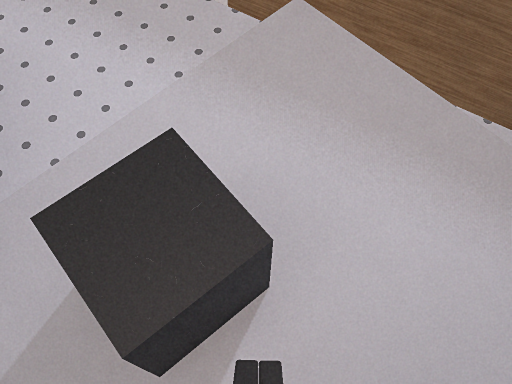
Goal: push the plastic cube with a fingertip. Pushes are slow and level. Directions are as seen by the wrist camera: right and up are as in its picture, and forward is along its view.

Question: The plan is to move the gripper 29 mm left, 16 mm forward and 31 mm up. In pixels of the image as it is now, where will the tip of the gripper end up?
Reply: (187, 285)

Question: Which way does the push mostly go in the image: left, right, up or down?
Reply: up

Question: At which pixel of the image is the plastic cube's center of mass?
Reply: (165, 257)

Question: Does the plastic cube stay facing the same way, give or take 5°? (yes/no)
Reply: yes

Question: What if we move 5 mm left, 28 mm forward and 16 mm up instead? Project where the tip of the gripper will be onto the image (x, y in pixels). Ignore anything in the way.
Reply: (245, 316)

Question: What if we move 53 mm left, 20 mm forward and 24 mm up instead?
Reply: (131, 301)
